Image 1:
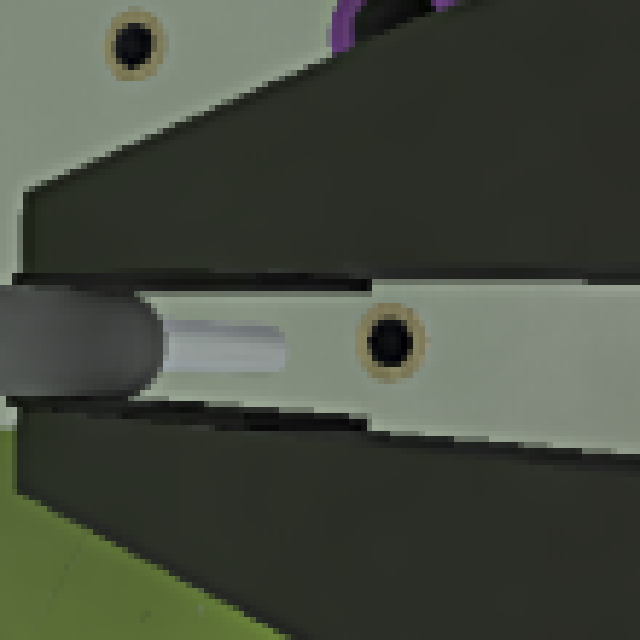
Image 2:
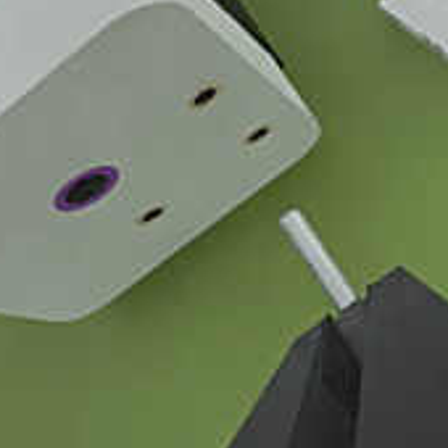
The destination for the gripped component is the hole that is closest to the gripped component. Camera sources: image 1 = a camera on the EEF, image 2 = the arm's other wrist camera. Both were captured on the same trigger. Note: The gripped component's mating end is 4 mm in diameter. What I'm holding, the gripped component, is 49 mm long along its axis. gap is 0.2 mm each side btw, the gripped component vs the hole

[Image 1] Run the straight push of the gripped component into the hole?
No. Swing the gripped component's tail end 6 deg to the near side, pivoting on its leading end. Move the gripped component 1 mm toward the top of the picture and 2 mm to the far side. Then push it straight in.
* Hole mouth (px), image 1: x=390, y=342
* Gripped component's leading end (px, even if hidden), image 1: x=269, y=351
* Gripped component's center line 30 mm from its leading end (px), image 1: x=9, y=341
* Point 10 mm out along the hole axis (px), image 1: x=339, y=339
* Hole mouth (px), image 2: x=204, y=96
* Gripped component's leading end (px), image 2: x=287, y=214
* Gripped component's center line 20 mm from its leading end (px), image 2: x=358, y=319
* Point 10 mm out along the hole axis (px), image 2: x=234, y=142
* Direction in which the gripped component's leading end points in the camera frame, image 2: [-0.56, -0.81, 0.19]
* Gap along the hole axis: 26 mm
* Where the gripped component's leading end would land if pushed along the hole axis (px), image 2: x=205, y=88
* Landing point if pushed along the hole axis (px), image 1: x=413, y=357
